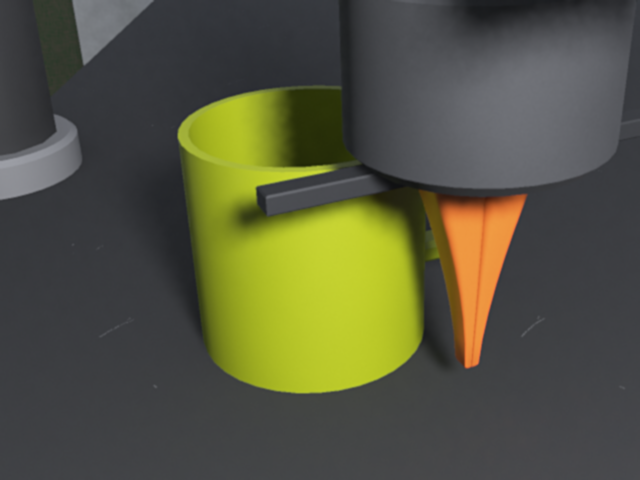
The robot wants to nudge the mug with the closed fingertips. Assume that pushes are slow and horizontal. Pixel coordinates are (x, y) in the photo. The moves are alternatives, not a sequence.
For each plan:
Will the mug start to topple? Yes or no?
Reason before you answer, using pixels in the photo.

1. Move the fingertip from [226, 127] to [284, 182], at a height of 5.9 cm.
Center of mass: [323, 243]
The push is 5.9 cm up, and the edge of the base is 4.0 cm past the center of mass.
Tipping takes table friction over about 0.7, and most tables have less.
Answer: No

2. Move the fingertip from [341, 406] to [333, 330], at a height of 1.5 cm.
Center of mass: [323, 243]
The push is 1.5 cm up, and the edge of the base is 4.0 cm past the center of mass.
Tipping takes table friction over about 2.7, and most tables have less.
Answer: No

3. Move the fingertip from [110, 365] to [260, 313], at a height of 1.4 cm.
Center of mass: [323, 243]
The push is 1.4 cm up, and the edge of the base is 3.6 cm past the center of mass.
Tipping takes table friction over about 2.6, and most tables have less.
Answer: No

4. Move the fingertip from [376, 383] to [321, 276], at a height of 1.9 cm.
Center of mass: [323, 243]
The push is 1.9 cm up, and the edge of the base is 4.0 cm past the center of mass.
Tipping takes table friction over about 2.1, and most tables have less.
Answer: No
